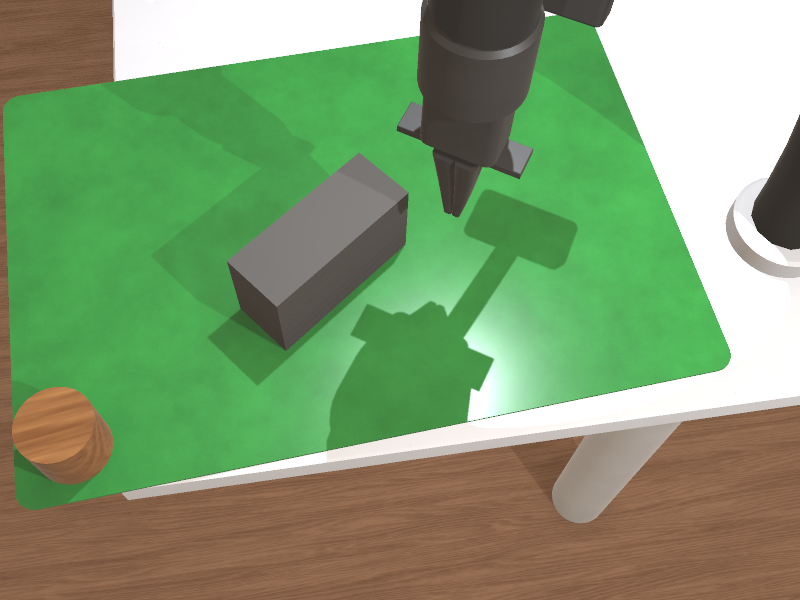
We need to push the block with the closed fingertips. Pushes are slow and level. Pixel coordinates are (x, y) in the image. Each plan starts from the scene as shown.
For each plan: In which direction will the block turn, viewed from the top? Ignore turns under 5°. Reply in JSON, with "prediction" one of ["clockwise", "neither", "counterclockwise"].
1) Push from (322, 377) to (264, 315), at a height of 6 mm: {"prediction": "clockwise"}
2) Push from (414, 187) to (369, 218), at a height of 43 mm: {"prediction": "neither"}
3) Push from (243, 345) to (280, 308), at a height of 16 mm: {"prediction": "neither"}
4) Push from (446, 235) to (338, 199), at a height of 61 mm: {"prediction": "counterclockwise"}
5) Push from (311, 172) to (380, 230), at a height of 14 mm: {"prediction": "clockwise"}
